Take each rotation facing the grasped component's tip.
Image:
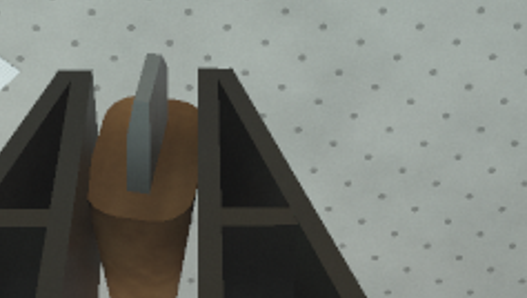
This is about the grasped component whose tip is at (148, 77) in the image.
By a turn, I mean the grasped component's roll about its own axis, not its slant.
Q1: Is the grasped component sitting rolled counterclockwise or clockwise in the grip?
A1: Clockwise
